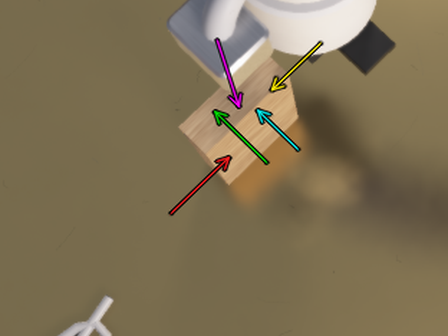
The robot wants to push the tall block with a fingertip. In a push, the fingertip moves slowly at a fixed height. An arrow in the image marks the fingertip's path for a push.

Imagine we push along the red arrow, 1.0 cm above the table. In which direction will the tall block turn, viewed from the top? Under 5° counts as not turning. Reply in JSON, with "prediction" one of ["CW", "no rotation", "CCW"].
{"prediction": "no rotation"}
